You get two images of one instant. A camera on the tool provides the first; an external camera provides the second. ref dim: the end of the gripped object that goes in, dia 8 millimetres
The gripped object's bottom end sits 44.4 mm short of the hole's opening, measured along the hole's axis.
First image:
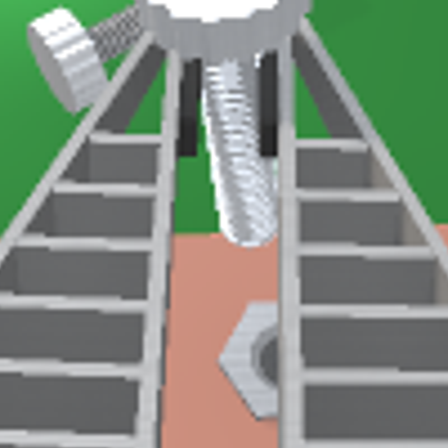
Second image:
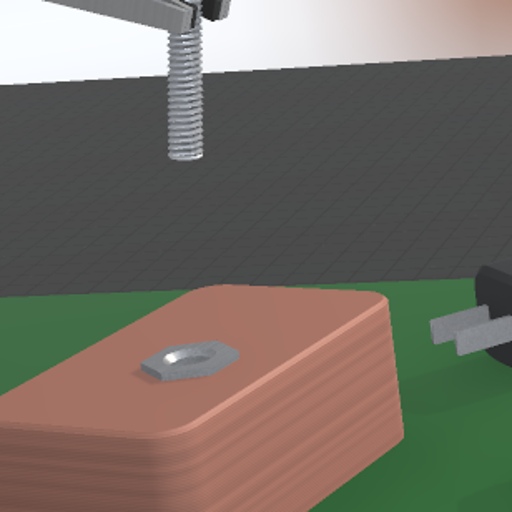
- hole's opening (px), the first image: [289, 356]
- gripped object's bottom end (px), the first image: [250, 223]
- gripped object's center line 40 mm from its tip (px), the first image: [228, 32]
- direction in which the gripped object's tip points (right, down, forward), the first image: [0.07, 0.66, 0.75]
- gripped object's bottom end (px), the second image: [185, 156]
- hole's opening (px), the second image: [189, 356]
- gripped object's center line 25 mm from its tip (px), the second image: [184, 46]
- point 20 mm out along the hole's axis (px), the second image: [177, 271]
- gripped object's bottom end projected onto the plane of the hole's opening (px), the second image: [211, 346]
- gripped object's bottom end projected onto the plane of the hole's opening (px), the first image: [243, 352]

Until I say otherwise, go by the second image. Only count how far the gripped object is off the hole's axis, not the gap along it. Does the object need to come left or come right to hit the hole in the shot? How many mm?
Left, 5 mm

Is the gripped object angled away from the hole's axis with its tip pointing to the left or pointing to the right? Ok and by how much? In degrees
left, 7°

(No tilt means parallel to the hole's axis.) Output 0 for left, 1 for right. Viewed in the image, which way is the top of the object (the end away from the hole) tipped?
1

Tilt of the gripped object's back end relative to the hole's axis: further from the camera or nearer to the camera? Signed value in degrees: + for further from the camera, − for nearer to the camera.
1

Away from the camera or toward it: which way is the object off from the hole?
away

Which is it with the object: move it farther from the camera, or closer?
Move it closer to the camera, 5 mm.

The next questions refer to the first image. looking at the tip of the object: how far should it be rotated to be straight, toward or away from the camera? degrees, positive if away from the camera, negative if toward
+5°
